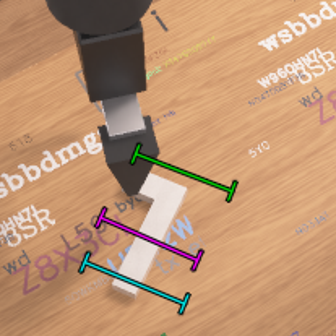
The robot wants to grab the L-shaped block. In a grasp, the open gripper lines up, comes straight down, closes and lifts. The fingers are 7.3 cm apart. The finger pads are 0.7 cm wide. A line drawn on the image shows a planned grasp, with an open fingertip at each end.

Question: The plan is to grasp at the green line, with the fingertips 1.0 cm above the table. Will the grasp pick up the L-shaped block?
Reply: No.
